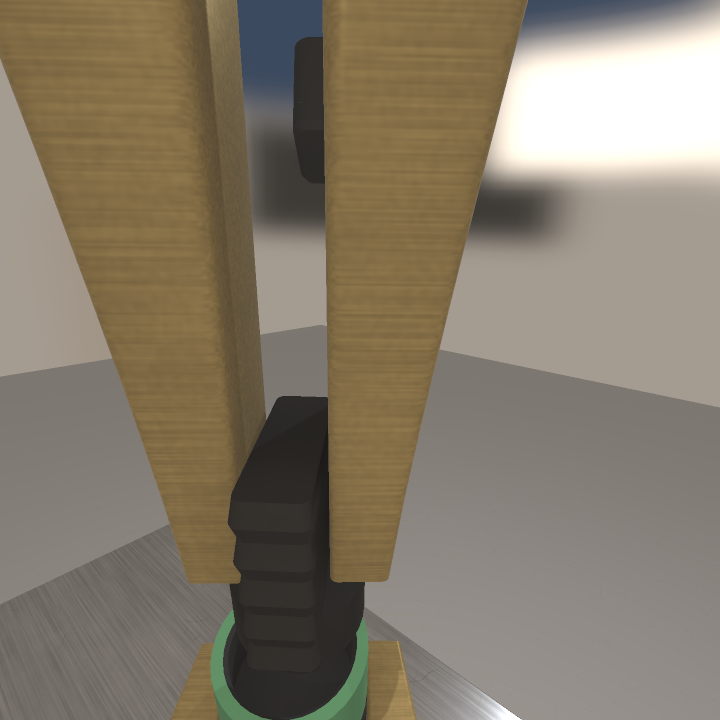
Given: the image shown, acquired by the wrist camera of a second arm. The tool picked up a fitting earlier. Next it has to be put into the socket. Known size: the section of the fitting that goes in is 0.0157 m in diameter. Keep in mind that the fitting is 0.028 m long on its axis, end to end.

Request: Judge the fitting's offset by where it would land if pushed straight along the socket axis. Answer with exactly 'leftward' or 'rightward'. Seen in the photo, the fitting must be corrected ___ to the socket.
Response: leftward
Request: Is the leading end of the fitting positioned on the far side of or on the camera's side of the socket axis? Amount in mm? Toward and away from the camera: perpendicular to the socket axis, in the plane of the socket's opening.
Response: 1.5 mm to the camera's side
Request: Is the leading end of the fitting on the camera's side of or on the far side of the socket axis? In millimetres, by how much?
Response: 1.5 mm to the camera's side
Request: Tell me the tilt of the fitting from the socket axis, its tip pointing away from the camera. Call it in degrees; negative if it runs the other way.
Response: -1
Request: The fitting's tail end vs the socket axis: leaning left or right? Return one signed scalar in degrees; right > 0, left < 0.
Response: 0
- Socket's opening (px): [291, 643]
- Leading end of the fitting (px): [302, 627]
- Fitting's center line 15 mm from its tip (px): [296, 538]
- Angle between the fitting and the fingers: 3°
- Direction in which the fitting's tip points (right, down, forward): [-0.01, 0.92, 0.39]
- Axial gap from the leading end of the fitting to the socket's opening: 4.9 mm
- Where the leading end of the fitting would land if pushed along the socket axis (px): [303, 652]
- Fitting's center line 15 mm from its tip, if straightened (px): [296, 540]
